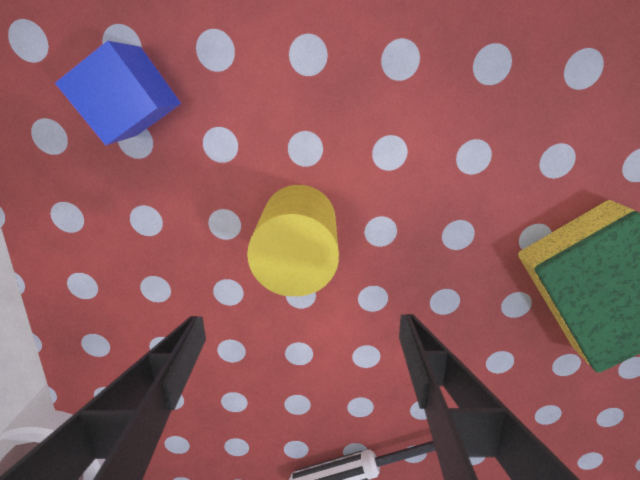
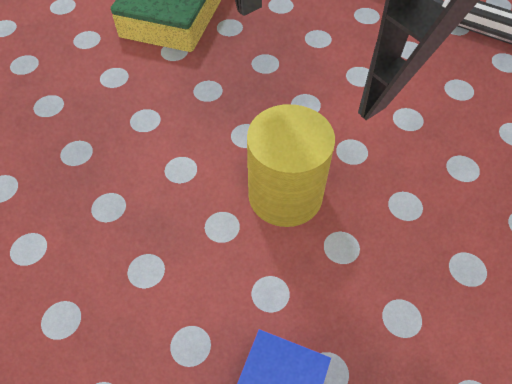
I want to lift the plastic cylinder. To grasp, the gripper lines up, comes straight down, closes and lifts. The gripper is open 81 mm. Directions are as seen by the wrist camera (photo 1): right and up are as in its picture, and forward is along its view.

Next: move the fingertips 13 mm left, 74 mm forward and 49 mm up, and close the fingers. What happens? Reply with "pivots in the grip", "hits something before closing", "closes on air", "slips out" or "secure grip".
secure grip
